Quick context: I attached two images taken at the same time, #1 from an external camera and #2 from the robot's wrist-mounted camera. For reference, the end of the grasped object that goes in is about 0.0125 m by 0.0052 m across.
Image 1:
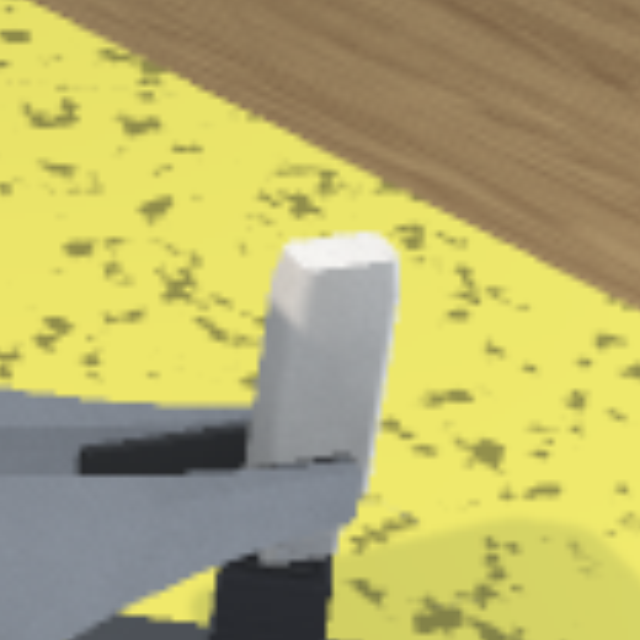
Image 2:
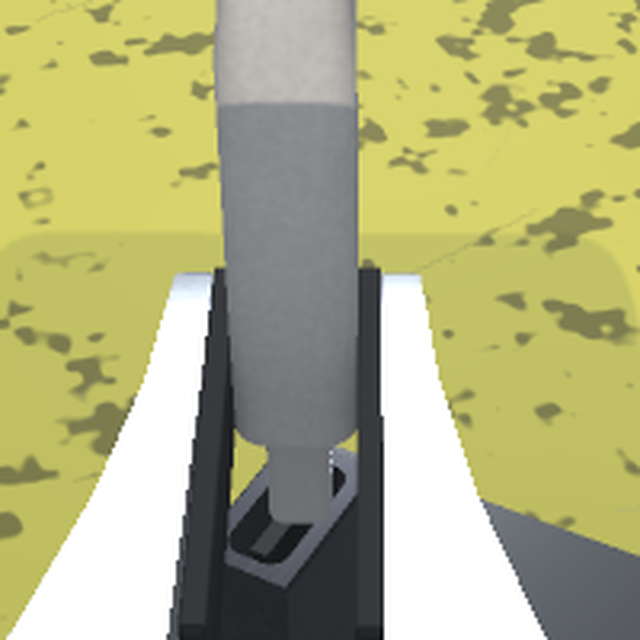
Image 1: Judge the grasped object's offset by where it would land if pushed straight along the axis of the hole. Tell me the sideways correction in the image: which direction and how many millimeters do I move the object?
Left, 2.4 mm
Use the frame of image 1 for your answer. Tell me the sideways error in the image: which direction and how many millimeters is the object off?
Right, 2.4 mm
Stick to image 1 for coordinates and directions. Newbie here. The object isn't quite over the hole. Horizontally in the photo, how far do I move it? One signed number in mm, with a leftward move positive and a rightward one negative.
+2.4 mm
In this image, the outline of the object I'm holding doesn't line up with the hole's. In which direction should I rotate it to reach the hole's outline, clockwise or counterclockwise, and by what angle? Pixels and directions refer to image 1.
Clockwise, 28°.
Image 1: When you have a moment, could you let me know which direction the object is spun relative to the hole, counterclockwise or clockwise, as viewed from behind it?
Counterclockwise
